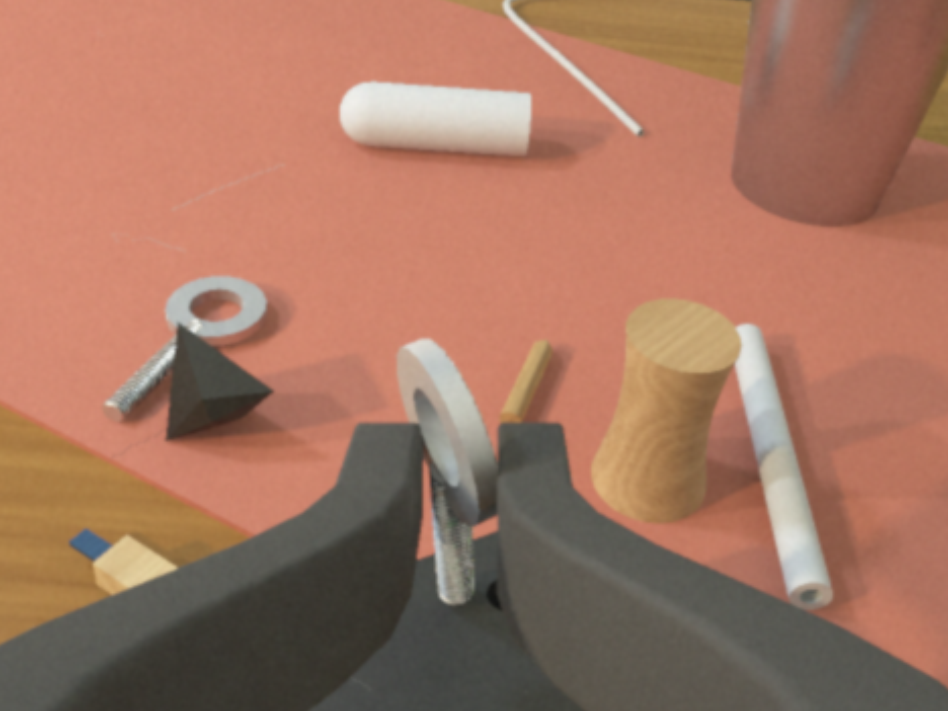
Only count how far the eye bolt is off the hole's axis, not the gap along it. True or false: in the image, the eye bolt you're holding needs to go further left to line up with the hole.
False

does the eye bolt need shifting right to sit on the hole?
yes

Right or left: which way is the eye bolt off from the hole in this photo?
It's off to the left.

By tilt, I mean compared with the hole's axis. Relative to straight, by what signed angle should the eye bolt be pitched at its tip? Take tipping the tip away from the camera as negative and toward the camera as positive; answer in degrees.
+10°

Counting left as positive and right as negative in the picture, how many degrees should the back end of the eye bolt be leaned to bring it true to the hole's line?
-4°

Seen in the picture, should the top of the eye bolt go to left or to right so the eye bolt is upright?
right

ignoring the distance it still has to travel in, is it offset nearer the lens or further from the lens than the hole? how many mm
nearer the lens, 1.6 mm

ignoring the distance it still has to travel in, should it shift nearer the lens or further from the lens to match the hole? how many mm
further from the lens, 1.6 mm

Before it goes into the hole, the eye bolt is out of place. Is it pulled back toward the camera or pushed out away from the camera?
Pulled back
